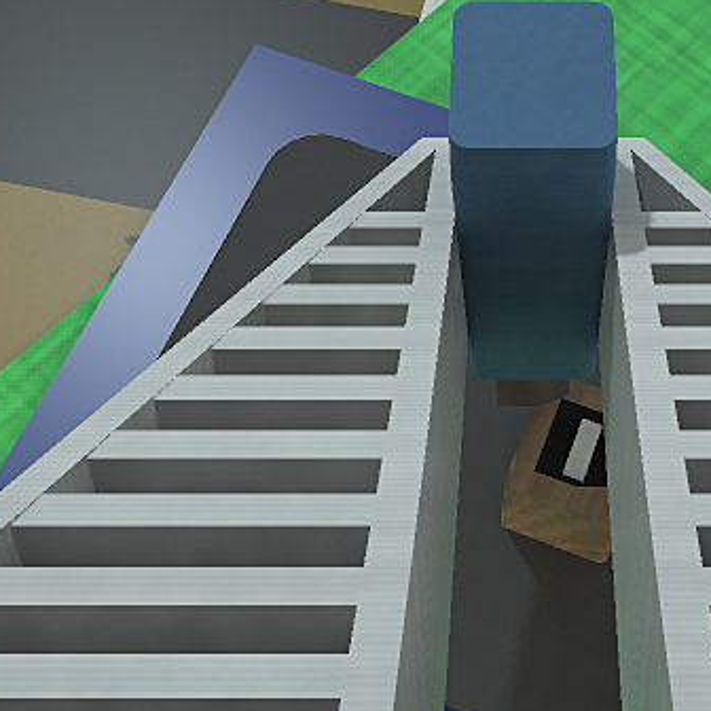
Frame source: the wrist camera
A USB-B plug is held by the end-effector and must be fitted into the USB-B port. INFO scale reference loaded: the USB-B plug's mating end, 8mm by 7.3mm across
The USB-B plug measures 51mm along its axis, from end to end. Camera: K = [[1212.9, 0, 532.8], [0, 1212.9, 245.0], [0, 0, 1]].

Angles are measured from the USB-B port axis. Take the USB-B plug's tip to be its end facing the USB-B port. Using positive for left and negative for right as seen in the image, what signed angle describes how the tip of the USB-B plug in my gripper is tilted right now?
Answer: -3°
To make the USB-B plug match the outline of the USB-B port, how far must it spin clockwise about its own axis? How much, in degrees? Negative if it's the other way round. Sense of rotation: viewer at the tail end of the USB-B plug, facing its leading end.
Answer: 20
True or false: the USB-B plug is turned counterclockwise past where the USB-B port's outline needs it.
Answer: True
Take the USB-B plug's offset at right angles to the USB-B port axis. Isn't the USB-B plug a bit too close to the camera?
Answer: No
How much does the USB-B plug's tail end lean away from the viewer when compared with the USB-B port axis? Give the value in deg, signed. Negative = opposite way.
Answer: 1
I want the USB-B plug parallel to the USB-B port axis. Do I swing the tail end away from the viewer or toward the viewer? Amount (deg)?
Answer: 1° toward
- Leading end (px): (533, 370)
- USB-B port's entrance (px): (583, 446)
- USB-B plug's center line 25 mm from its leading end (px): (533, 255)
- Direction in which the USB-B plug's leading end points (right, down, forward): [0.00, 0.49, 0.87]
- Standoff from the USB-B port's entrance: 1.3 mm
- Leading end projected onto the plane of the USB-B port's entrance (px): (532, 375)
